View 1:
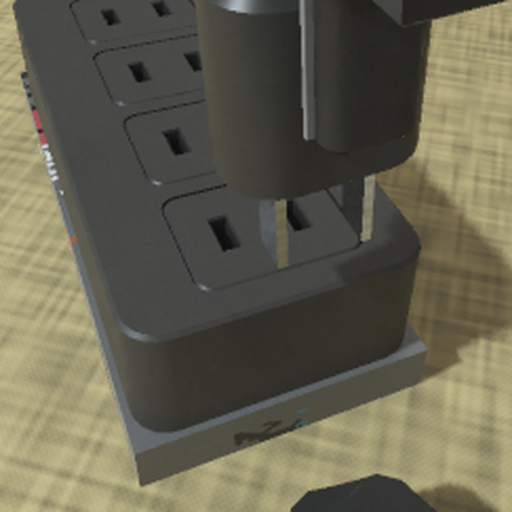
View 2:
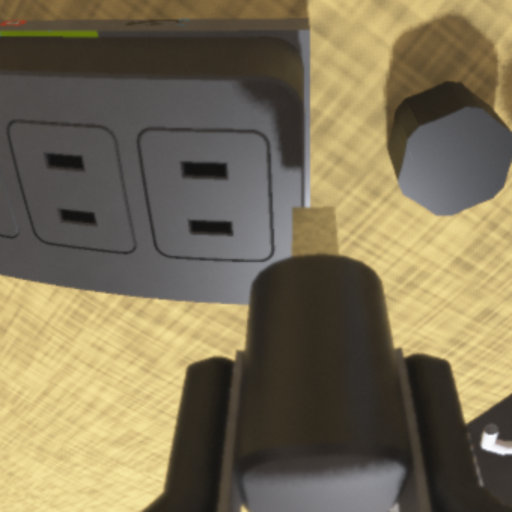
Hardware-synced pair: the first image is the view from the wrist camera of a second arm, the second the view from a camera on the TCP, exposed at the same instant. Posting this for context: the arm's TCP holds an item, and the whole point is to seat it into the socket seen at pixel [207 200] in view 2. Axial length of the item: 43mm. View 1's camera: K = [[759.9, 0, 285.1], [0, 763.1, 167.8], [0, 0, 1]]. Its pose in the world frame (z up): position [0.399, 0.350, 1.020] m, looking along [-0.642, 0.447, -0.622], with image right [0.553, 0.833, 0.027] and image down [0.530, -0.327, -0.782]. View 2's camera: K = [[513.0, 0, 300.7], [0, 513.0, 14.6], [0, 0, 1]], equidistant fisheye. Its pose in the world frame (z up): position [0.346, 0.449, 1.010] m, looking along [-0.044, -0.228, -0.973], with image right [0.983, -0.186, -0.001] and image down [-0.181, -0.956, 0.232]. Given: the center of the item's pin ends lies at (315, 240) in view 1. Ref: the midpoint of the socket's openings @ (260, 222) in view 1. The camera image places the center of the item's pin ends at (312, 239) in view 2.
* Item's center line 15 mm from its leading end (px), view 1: (316, 158)
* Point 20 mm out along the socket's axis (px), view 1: (261, 125)
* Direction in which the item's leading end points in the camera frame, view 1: [0.02, 0.76, 0.64]
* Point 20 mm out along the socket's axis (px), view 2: (186, 273)
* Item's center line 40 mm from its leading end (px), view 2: (321, 479)
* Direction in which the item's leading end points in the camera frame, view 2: [-0.01, -0.29, 0.96]
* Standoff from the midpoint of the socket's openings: 1.23 cm
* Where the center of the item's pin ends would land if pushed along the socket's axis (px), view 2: (311, 197)
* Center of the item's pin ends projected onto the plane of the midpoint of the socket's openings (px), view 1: (311, 299)

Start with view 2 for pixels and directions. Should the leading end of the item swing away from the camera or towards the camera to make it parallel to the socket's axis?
Away

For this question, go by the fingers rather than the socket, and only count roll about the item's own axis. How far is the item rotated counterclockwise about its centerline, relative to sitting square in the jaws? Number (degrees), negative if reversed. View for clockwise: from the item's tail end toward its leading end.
0

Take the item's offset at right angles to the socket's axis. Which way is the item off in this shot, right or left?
It's off to the right.

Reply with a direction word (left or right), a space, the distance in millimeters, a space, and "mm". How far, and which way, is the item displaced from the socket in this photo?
right 18.3 mm

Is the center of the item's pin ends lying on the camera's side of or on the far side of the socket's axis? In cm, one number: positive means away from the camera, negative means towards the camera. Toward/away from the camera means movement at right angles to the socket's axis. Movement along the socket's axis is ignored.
-0.37

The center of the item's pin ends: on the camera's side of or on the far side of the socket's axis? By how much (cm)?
Camera's side, 0.37 cm

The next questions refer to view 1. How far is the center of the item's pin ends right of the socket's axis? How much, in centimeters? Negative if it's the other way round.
0.87

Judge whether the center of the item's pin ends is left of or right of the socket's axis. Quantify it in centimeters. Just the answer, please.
Right, 0.87 cm
